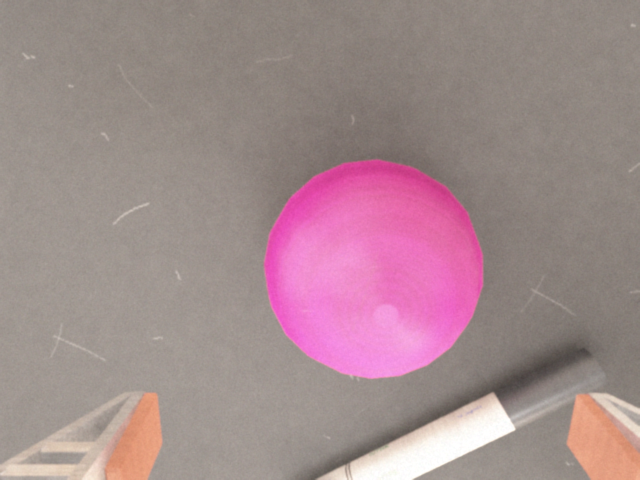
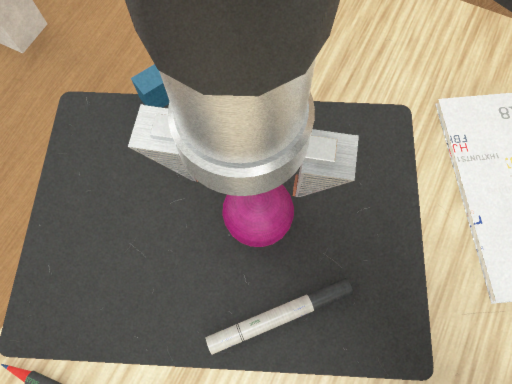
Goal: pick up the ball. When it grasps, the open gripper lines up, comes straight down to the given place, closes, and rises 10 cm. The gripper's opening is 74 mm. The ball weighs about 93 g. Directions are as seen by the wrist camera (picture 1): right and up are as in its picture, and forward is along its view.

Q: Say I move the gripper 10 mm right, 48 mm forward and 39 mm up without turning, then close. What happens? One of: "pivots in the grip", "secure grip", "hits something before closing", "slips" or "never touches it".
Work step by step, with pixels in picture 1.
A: Open fingertips: (251, 213) and (518, 215)
Their height above the table: 47 mm
Way in: clear.
The fingers overlap it by 16 mm from their tips.
They meet a corner or a slope.
That's too steep for friction to hold.
Answer: slips

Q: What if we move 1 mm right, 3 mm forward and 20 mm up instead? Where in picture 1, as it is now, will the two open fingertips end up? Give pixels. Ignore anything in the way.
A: (171, 301) and (568, 304)

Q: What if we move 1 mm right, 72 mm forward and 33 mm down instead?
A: (234, 441) and (461, 441)
